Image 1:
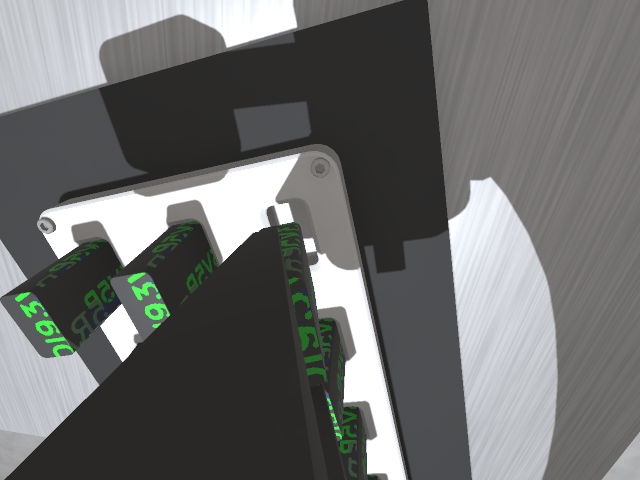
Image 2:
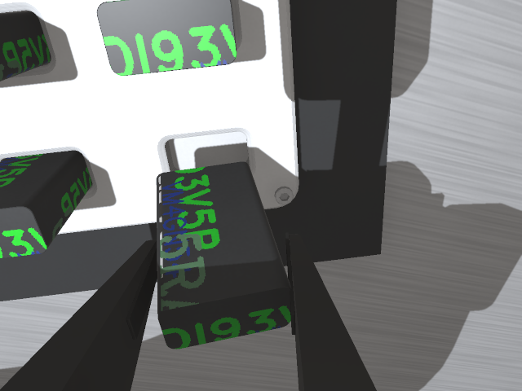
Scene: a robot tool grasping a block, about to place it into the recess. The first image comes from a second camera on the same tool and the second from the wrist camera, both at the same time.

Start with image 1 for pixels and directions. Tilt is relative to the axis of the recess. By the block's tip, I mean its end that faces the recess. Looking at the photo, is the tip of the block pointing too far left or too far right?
It's pointing too far left.
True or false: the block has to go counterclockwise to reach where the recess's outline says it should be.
True.
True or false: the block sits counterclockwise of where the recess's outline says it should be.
False.
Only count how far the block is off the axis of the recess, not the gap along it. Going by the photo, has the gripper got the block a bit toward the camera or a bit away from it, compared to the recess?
A bit toward the camera, 1 mm.
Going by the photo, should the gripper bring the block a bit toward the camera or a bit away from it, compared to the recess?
A bit away from the camera, 1 mm.
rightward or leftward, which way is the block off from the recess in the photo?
rightward
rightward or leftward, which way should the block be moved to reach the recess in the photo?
leftward
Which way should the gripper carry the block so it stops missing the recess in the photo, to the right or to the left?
It should carry it to the left.
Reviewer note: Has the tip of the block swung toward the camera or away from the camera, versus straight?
The tip has swung 12.0° away from the camera.
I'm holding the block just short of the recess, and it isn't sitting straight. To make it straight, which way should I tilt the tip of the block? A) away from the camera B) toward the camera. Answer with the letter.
B
